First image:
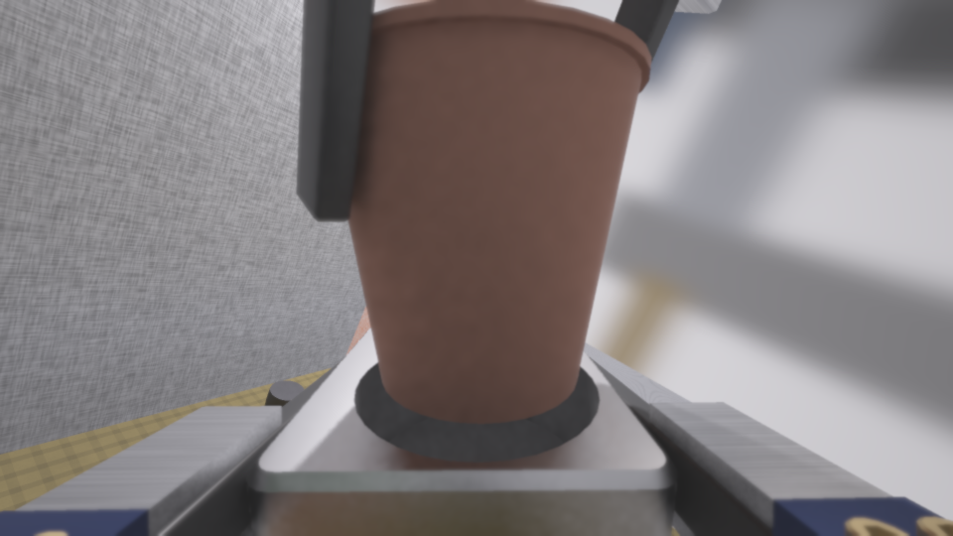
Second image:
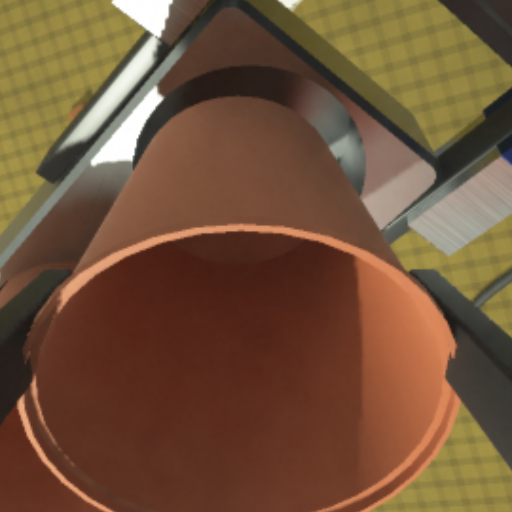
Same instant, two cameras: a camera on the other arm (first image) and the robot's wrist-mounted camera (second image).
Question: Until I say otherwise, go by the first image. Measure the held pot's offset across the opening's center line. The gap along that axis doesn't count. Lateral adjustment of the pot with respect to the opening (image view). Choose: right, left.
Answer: Left
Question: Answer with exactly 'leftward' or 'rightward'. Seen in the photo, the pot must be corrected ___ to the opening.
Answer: leftward
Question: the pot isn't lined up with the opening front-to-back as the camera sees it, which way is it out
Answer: back, away from the camera
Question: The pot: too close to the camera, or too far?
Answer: Too far
